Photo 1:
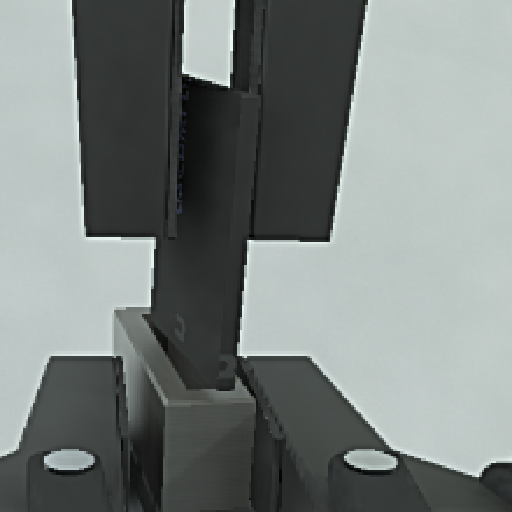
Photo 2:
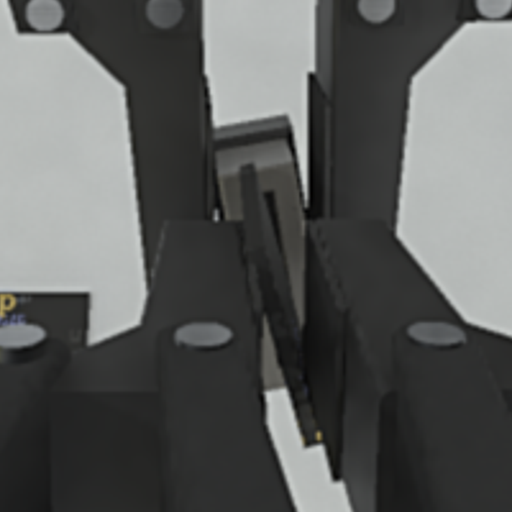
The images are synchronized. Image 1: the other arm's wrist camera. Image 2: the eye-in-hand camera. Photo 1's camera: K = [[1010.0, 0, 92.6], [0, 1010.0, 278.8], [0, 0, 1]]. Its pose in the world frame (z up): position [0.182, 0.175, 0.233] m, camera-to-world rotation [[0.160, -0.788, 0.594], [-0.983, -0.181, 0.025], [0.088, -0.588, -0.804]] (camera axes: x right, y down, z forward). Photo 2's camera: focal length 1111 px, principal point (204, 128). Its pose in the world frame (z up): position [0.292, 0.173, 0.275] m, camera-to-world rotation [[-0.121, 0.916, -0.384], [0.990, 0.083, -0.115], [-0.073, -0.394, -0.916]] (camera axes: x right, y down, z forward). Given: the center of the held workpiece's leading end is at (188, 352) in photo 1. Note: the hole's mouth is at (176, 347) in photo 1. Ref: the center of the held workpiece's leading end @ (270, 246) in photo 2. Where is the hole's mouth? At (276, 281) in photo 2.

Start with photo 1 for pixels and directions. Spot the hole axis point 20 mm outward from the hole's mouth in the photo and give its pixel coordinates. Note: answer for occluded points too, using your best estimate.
(183, 192)

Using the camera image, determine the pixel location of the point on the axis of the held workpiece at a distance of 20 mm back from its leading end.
(200, 189)

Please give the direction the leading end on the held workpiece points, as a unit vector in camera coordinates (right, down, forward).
[-0.04, 0.96, 0.28]

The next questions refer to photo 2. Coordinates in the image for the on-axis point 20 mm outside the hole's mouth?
(290, 340)

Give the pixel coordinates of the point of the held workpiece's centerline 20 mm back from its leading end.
(278, 305)

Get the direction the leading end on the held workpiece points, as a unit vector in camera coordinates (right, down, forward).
[0.01, -0.24, 0.97]

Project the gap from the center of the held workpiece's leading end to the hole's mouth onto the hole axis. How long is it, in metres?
0.002 m

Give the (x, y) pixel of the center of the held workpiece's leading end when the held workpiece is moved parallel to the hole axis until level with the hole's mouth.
(269, 242)

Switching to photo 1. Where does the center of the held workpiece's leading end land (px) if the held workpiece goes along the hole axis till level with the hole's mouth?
(187, 364)

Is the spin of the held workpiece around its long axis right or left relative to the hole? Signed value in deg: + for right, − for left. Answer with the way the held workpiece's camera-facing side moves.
6

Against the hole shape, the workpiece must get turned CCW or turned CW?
CW

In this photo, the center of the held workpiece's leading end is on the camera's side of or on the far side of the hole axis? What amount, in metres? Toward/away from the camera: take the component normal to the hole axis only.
0.005 m to the camera's side

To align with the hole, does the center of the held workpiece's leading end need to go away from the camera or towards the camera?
Away

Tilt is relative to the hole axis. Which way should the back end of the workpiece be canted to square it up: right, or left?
It should be canted left.

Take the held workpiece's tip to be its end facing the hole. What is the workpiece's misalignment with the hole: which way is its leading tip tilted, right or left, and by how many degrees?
Left, 2 degrees

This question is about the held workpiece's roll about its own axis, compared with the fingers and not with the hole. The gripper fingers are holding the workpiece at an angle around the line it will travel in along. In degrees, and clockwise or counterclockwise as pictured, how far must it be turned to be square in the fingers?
16 degrees, clockwise

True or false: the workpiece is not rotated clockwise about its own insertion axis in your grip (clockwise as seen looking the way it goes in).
True

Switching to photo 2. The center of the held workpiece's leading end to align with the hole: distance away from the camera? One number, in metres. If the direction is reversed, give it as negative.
0.006

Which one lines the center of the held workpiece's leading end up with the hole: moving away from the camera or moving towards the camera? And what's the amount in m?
0.006 m away

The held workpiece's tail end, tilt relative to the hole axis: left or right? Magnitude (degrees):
2° left

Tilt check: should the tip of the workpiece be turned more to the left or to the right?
left
